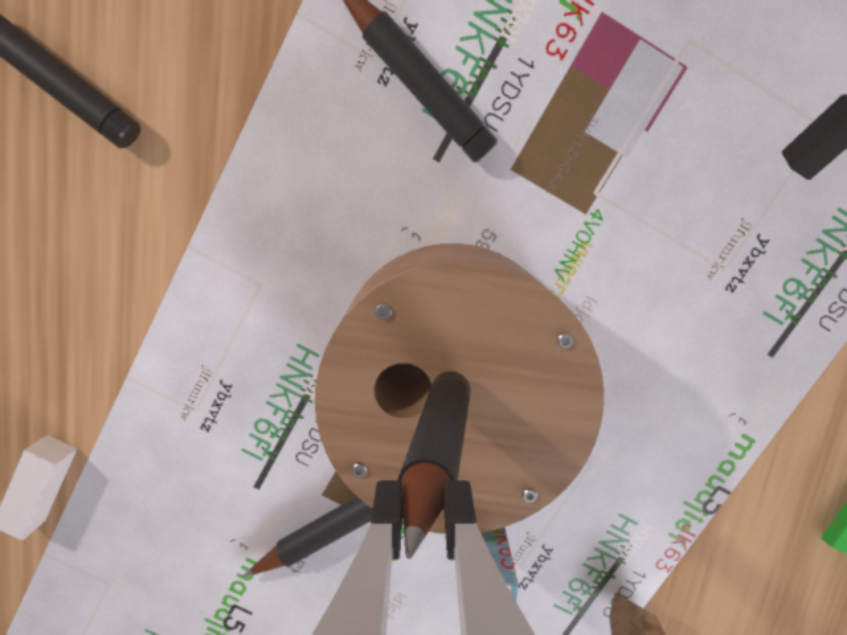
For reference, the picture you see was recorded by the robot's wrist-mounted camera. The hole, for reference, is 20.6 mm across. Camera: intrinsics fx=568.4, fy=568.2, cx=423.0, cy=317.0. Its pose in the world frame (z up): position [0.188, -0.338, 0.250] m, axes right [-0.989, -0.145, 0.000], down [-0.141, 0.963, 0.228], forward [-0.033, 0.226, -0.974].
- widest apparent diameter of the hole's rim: 59 px
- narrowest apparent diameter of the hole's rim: 55 px
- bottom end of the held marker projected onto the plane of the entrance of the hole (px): [450, 384]
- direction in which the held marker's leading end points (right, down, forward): [0.13, -0.21, 0.97]
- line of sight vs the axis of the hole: 21°
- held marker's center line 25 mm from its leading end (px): [444, 416]
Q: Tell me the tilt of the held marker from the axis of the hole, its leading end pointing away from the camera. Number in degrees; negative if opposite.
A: 1
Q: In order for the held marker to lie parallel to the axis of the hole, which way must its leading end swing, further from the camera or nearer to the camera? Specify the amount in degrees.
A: nearer, 1°
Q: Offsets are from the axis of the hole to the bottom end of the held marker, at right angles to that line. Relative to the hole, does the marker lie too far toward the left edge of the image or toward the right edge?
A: It lies too far toward the right edge.
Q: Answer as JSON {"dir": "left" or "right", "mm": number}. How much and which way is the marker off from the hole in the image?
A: {"dir": "right", "mm": 17}
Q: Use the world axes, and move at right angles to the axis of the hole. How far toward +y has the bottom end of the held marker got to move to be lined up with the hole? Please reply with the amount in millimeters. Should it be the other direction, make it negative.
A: 5
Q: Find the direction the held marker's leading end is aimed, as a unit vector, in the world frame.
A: [-0.13, 0.00, -0.99]
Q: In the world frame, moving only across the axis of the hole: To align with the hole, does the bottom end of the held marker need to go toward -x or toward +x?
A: +x
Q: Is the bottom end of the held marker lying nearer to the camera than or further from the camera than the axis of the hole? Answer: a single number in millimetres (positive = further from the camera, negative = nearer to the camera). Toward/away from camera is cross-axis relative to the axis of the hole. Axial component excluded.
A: -2
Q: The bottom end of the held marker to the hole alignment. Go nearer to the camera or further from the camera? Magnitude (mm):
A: further, 2 mm
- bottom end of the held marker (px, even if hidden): [451, 389]
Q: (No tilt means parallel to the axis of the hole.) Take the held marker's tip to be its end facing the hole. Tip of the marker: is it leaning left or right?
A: Right.
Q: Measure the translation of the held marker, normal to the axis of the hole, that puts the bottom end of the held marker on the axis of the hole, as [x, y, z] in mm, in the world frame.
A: [16.0, 4.7, 0.0]
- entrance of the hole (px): [403, 390]
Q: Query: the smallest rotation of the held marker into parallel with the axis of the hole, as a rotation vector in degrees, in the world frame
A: [0, -8, 0]
